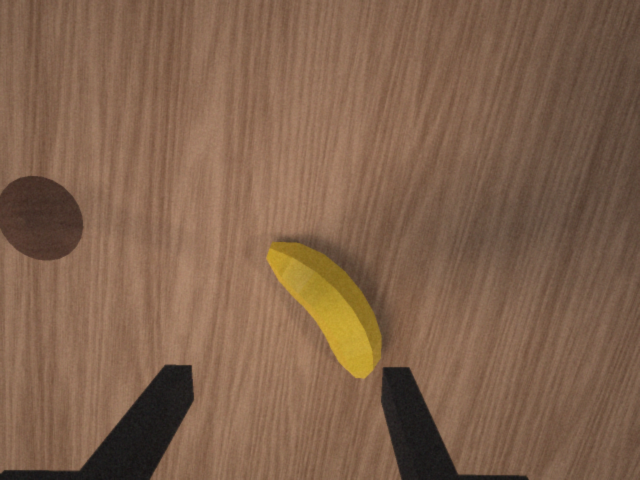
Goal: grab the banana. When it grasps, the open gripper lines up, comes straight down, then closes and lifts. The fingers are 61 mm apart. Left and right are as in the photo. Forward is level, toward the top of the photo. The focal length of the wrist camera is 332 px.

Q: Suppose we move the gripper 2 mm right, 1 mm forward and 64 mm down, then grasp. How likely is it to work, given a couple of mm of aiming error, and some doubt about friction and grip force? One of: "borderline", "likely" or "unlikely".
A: unlikely

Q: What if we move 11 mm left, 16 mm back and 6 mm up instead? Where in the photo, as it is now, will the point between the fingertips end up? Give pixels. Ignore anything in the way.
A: (251, 439)

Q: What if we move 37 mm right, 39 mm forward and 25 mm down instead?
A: (390, 247)

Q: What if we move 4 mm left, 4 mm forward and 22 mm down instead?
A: (283, 337)
